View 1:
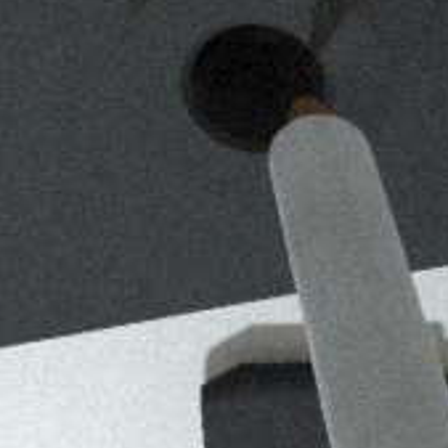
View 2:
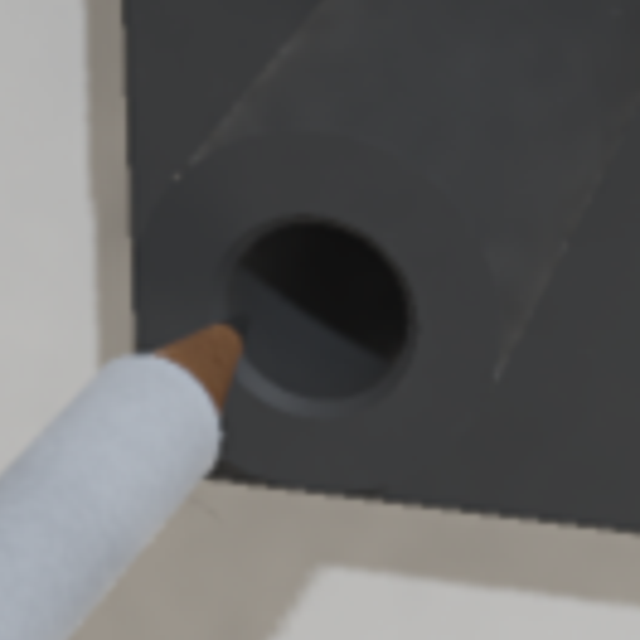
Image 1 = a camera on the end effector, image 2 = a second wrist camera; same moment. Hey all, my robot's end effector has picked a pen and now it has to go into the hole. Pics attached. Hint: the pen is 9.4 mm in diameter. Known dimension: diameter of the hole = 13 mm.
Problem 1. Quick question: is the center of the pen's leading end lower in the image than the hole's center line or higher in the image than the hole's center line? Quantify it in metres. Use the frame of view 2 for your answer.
0.000 m

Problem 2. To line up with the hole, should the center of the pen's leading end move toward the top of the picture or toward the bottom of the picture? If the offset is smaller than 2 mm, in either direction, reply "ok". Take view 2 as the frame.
ok

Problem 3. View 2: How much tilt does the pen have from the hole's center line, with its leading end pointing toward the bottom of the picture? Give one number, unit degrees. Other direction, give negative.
0

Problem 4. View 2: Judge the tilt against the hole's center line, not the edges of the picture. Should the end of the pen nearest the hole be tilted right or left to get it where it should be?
left

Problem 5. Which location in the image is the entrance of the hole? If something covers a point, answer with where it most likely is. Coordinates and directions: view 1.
(258, 87)

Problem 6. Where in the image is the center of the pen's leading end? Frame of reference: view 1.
(302, 93)

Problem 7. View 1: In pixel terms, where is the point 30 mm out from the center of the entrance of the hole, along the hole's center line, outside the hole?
(262, 217)

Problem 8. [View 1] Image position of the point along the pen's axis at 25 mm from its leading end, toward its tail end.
(331, 197)

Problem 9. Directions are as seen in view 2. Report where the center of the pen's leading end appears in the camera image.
(243, 320)

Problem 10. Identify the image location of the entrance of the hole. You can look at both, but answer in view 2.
(312, 318)

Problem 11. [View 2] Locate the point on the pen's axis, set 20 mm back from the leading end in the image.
(131, 446)

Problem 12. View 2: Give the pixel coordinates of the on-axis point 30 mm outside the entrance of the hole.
(178, 522)

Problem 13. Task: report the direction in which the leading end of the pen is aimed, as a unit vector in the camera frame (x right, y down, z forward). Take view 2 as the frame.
[0.38, -0.57, 0.73]

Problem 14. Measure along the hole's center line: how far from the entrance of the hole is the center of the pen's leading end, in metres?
0.002 m

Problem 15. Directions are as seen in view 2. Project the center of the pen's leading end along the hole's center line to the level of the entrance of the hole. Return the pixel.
(253, 306)

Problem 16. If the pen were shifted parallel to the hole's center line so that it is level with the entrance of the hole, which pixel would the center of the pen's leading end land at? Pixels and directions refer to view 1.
(302, 84)
